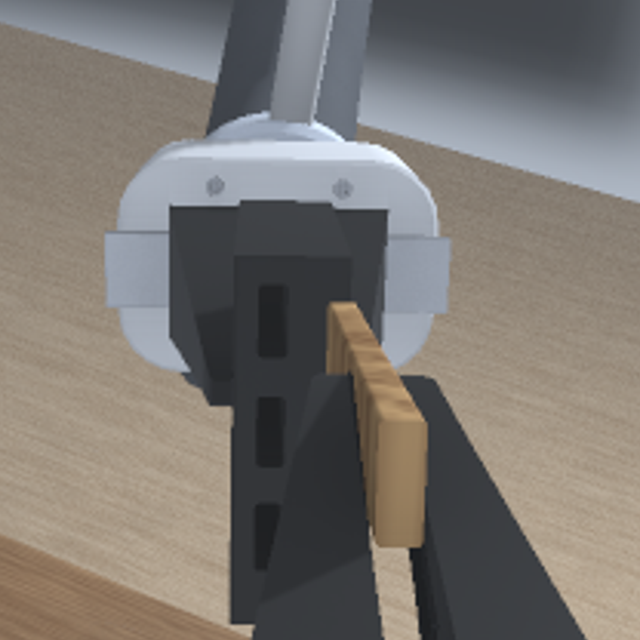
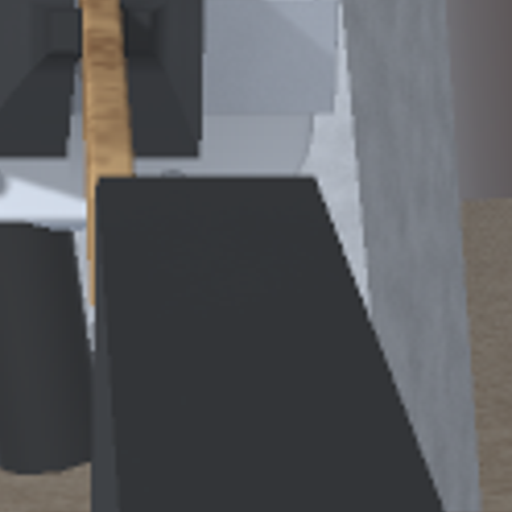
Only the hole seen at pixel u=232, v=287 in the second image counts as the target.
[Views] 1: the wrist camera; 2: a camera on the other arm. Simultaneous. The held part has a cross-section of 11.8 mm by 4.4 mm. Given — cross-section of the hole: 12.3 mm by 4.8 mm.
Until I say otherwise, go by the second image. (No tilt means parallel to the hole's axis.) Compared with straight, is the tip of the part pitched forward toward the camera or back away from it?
The tip is pitched back away from the camera.

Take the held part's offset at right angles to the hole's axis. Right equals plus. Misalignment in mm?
-10 mm

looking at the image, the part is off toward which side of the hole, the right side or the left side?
the left side
